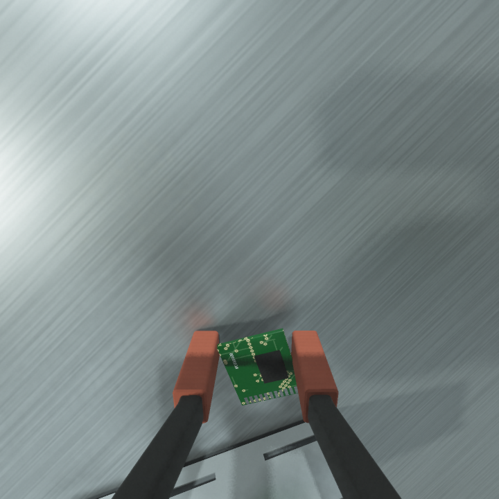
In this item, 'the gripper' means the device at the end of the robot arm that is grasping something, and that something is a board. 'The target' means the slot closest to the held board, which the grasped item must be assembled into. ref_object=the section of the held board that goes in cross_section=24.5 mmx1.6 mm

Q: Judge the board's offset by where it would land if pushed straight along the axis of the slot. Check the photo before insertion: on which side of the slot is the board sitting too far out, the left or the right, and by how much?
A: The left, 5.4 mm

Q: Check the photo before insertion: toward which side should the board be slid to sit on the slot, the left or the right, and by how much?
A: The right, 5.4 mm

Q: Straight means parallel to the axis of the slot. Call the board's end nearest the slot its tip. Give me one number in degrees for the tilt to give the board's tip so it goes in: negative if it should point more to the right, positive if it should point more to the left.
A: +9°

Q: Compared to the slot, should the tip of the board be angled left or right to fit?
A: Left.

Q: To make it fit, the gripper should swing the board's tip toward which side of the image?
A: Left

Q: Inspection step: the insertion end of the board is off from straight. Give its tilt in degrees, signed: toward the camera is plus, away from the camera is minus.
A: -2°

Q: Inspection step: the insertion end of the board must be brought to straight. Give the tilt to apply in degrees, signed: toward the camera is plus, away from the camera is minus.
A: 2°

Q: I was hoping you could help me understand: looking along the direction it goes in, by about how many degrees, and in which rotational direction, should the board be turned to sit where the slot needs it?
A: 15° counterclockwise

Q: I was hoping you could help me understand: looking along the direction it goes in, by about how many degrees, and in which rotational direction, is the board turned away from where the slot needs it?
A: 15° clockwise

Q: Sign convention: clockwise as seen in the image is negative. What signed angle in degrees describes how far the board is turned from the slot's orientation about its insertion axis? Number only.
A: -15

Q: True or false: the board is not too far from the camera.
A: True

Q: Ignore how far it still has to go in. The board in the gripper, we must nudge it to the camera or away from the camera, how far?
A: Away from the camera, 1.0 mm.

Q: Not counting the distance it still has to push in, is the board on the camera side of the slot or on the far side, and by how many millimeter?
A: On the camera side, 1.0 mm.
